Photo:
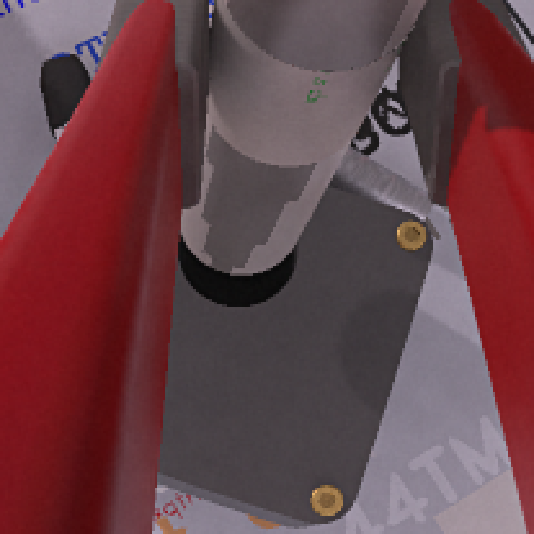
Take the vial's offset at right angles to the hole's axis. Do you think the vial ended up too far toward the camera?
No
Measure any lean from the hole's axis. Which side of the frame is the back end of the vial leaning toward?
Right
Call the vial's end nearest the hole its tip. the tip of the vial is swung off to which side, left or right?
left
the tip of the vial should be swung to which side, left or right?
right
